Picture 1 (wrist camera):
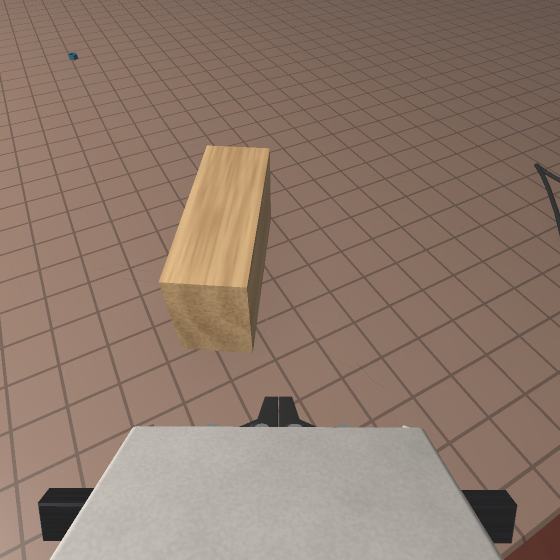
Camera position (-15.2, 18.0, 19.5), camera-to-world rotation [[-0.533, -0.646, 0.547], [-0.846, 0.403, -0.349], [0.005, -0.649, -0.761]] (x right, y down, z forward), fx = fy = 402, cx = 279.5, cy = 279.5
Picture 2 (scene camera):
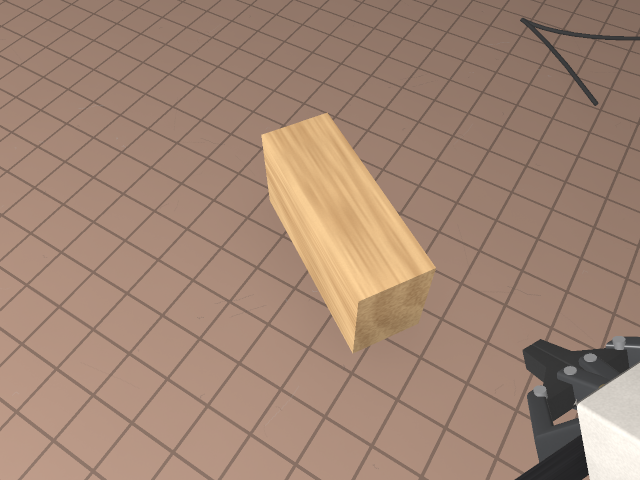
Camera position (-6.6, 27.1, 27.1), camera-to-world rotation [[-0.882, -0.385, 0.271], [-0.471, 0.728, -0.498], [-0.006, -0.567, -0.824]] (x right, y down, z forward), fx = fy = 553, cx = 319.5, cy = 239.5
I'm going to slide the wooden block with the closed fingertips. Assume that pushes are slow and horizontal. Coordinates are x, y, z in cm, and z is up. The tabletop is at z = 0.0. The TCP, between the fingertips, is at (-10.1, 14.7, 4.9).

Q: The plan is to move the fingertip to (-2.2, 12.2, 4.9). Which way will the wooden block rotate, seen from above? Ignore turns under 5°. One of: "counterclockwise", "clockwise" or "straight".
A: straight

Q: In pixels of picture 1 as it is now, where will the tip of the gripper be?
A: (236, 254)

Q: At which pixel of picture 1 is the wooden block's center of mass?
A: (228, 242)

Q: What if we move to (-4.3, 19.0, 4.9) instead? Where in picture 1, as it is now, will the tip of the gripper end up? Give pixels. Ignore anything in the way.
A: (116, 346)
